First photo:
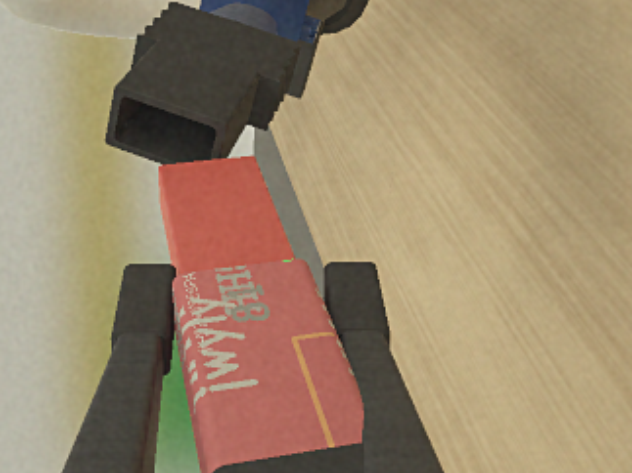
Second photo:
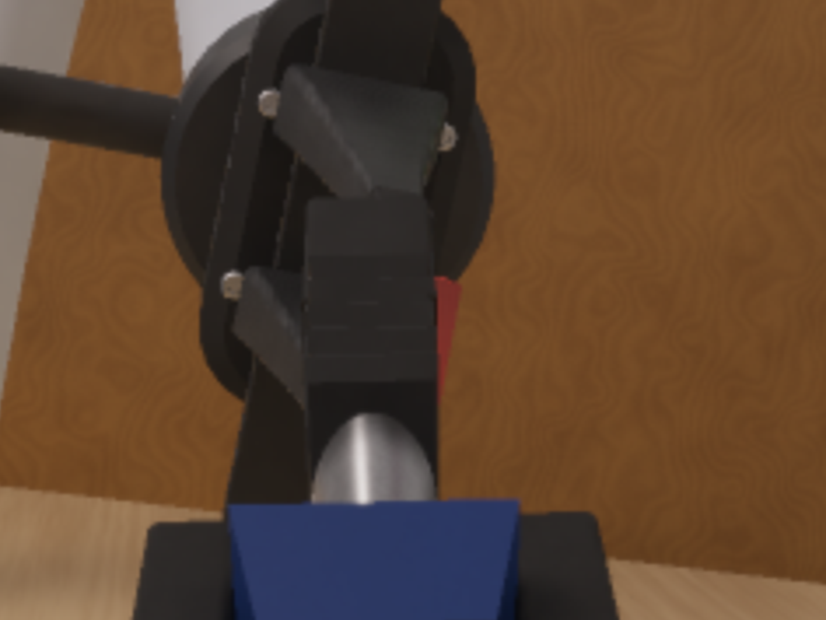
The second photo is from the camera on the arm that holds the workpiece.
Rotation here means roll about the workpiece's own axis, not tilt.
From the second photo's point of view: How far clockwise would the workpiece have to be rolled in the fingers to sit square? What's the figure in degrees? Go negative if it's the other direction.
0
